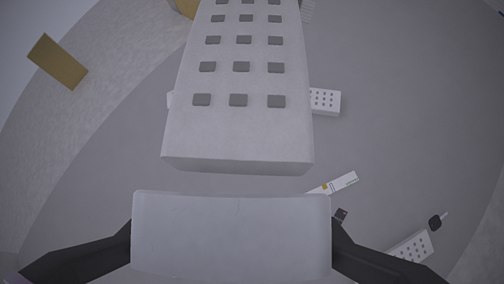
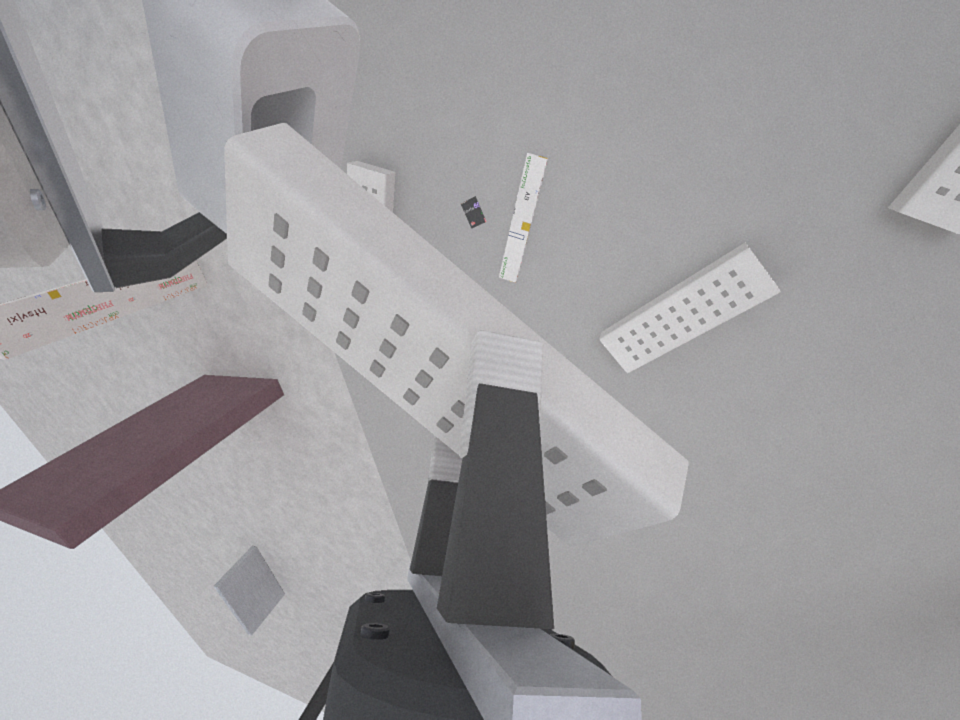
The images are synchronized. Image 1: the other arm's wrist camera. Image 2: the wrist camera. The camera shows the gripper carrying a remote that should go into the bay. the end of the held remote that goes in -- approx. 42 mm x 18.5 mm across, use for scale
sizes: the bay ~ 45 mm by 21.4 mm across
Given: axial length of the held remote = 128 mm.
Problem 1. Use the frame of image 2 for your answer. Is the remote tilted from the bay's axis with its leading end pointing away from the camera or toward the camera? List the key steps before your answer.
If it were straight, the remote would be seen about 56° from end-on
It's seen about 58° from end-on
Its back end leans 58 - 56 = 2° away from the camera, so its leading end points toward the camera
Answer: Toward

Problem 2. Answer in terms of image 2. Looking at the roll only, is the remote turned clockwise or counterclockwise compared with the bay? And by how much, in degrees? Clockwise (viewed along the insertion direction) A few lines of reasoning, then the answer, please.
Across its leading end, its midline runs from (226,213) to (283,190)
Matched to the bay, that would run from (226,213) to (283,189)
So it's rolled about 1° clockwise
Answer: Clockwise, 1°

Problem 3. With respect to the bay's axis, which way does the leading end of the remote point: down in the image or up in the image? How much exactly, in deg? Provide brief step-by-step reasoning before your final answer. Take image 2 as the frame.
Leading end at (256,200)
50 mm back along its center line: (400,321)
If it were straight, that would be at (402,317)
The difference has a component of 4.7 px down in the image
At about 3.74 px/mm, that's 4.7 / 3.74 = 1.3 mm
Its back end leans asin(1.3 / 50) = 1° that way, so its leading end points up in the image
Answer: Up, 1°

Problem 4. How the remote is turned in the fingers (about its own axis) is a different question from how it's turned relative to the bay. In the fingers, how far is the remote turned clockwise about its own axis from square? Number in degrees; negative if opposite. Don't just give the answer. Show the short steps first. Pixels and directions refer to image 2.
Across its leading end, its midline runs from (226,213) to (283,190)
Square in the fingers, that would run from (227,220) to (283,182)
So it's rolled about 17° clockwise
Answer: 17

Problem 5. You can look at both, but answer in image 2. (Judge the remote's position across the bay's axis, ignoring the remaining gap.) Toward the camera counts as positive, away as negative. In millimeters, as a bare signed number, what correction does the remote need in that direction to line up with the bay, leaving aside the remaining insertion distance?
-11.1

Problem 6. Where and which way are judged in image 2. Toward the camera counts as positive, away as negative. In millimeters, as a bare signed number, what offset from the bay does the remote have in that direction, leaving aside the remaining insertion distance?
11.1
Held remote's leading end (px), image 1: (236,168)
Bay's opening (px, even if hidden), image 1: (240,198)
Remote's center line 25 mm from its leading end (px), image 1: (242,93)
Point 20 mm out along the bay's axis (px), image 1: (241,144)
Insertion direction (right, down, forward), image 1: [0.00, 0.94, -0.34]
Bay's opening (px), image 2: (283,168)
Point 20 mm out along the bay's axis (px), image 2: (336,210)
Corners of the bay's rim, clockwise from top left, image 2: (250,99), (317,84), (304,215), (254,239)
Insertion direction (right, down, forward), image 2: [-0.78, -0.62, 0.01]
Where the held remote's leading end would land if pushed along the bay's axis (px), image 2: (235,184)
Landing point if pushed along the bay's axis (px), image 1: (236,193)

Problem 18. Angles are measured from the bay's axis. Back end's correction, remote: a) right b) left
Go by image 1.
b
